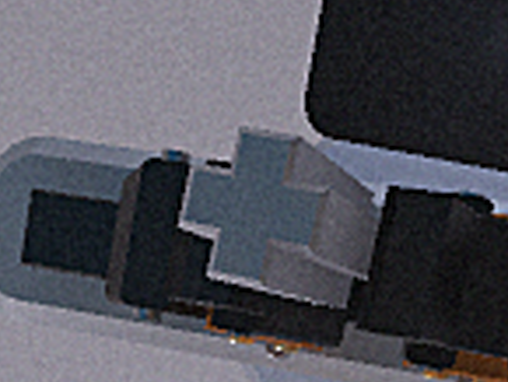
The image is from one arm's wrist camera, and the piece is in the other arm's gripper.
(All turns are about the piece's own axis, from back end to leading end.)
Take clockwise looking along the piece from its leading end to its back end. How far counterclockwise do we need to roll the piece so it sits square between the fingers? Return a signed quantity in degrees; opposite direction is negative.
2
